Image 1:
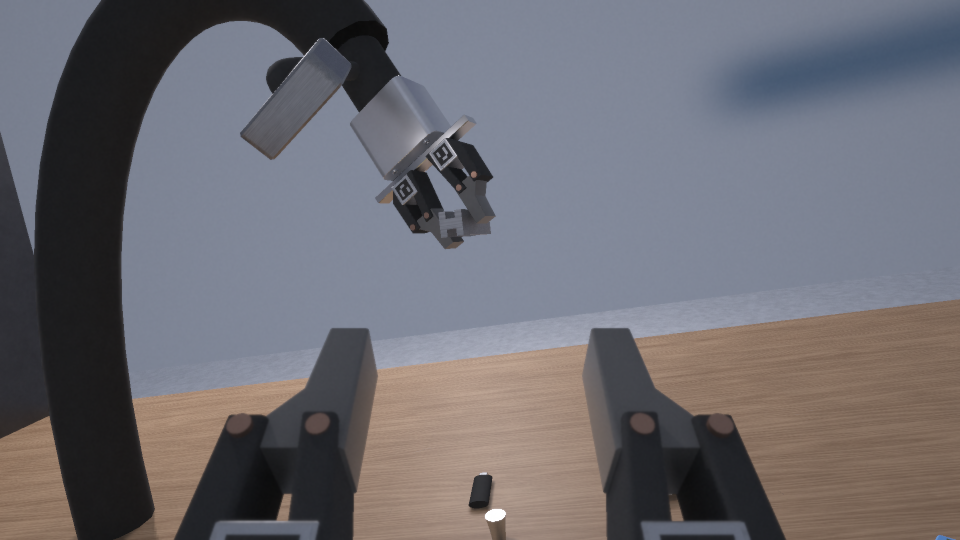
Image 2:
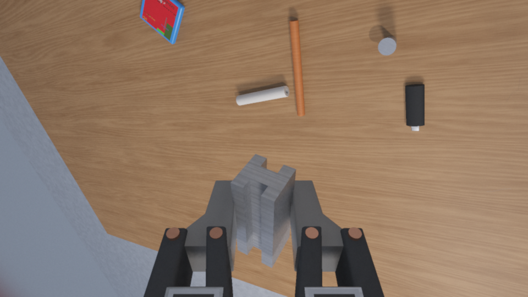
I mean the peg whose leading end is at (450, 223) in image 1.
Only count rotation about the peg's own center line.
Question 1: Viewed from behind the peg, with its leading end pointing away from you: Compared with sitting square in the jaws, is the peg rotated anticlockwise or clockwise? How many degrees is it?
29 deg anticlockwise
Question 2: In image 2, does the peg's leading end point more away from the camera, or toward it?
toward
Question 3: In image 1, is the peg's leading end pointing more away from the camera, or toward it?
toward
